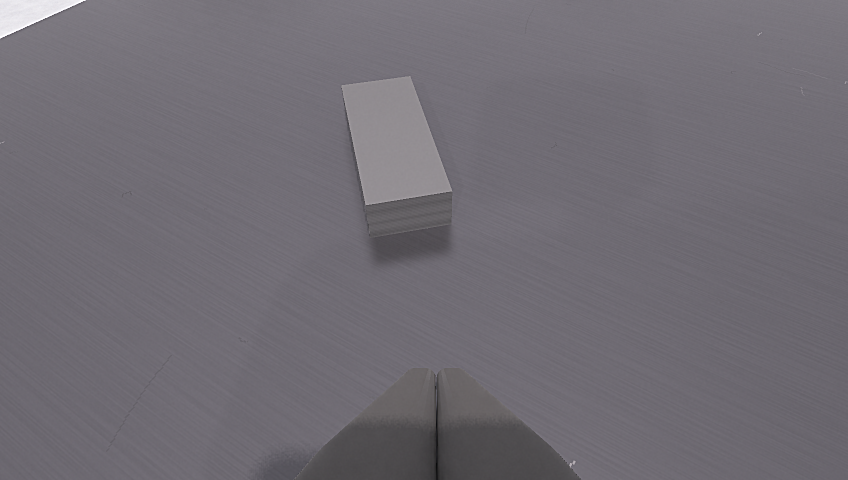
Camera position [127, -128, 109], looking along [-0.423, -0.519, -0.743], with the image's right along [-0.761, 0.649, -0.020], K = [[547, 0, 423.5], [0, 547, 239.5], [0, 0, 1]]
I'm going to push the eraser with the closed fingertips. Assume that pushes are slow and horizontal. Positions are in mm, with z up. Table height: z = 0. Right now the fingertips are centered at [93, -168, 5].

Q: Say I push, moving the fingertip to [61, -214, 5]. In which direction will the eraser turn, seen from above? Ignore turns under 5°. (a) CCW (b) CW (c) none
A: c

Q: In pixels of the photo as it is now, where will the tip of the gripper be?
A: [410, 200]
